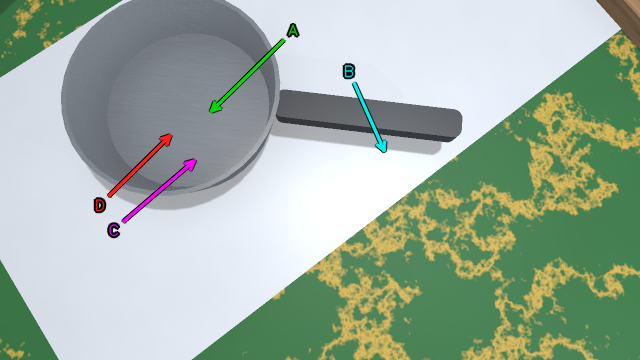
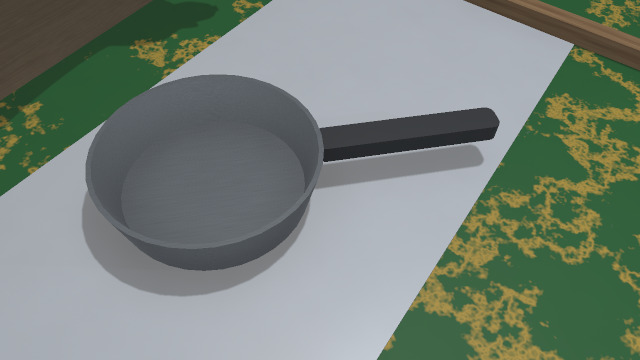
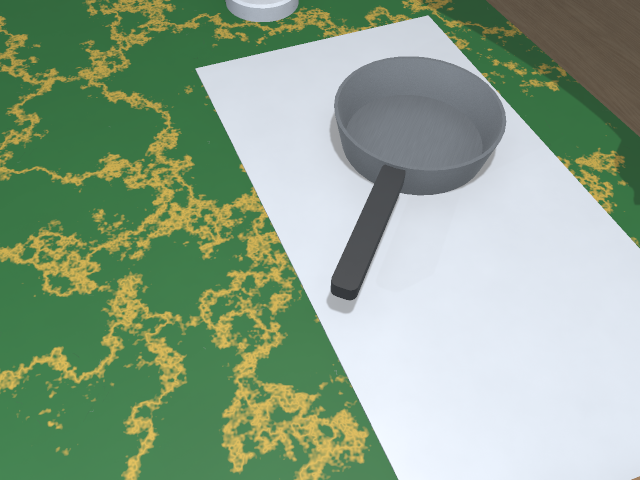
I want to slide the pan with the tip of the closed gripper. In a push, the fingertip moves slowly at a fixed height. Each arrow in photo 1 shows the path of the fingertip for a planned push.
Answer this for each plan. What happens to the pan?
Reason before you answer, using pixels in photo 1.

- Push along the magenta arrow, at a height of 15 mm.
Center of mass: [195, 103]
Path: [123, 221] to [194, 161]
Looking along the push, its line passes 37 mm right of the center of mass.
Pushing on the right turns it counterclockwise.
Answer: It slides, and turns counterclockwise by about 15° (seen from above).
